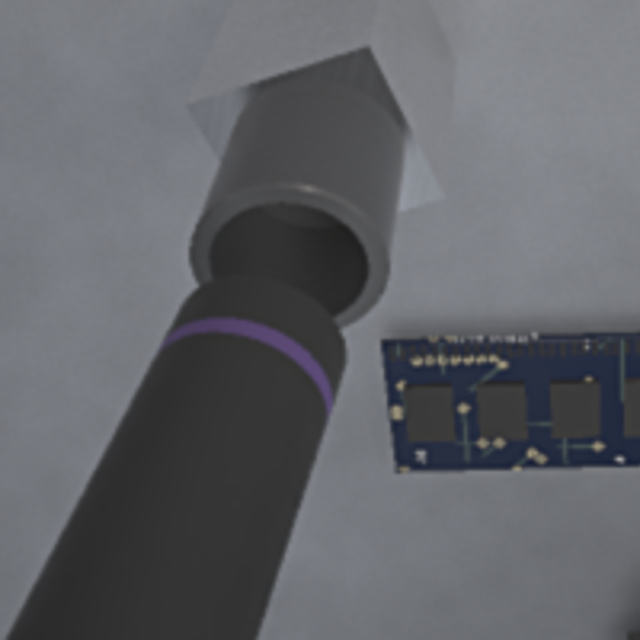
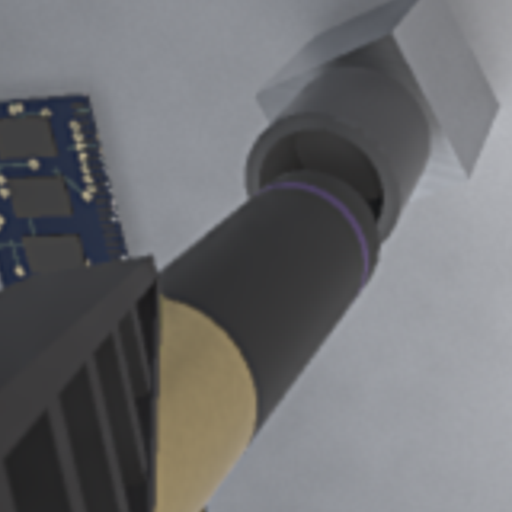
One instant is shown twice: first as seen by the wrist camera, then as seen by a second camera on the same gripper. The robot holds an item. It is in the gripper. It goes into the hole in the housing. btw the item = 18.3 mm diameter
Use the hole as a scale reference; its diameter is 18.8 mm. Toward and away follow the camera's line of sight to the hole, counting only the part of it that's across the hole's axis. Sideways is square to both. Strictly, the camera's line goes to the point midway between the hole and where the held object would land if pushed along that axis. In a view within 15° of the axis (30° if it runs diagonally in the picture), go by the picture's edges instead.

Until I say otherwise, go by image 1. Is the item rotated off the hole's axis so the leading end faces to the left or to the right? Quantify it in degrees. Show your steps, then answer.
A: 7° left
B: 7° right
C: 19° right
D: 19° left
Leading end at [262, 339]
20 mm back along its center line: [185, 522]
If it were straight, that would be at [214, 523]
The difference has a component of 28.2 px to the left
At about 11.59 px/mm, that's 28.2 / 11.59 = 2.4 mm
Its rear end leans asin(2.4 / 20) = 7° that way, so its leading end points to the right
Final answer: B
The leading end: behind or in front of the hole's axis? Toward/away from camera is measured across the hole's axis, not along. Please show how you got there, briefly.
Image 1: leading end at [262, 339], hole at [289, 265]
Image 2: leading end at [313, 236], hole at [320, 190]
Let g be the gap along the axis, d the offset away from image 1's camera, and s the offset to the right in image 1
s ≈ -0.7 mm
In image 1 it looks 7.5 mm out along the axis: 0.71 g + 0.71 d = 7.5
In image 2 it looks 2.8 mm across the axis (right is positive): -0.91 d + 0.42 s = 2.8
Solving: g = 14.0 mm, d = -3.4 mm
Final answer: in front
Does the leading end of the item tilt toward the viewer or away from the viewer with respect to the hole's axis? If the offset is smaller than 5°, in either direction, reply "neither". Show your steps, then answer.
If it were straight, the item would be seen about 48° from end-on
It's seen about 51° from end-on
Its rear end leans 51 - 48 = 3° away from the viewer, so its leading end points toward the viewer
Final answer: neither
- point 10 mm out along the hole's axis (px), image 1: [271, 333]
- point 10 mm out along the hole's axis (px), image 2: [298, 221]
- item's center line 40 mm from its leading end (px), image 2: [179, 377]
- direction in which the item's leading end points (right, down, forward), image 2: [0.35, -0.16, 0.92]
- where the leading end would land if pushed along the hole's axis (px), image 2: [343, 191]
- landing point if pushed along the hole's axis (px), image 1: [288, 242]
